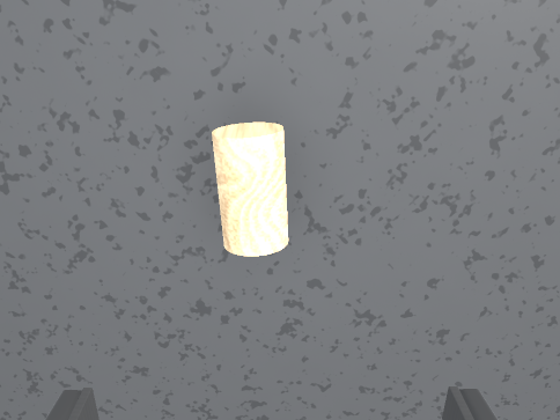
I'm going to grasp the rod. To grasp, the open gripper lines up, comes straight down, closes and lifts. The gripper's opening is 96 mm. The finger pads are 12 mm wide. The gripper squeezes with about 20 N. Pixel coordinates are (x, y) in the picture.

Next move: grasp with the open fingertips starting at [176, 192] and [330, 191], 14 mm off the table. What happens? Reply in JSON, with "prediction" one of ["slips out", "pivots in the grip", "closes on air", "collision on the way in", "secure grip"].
{"prediction": "secure grip"}
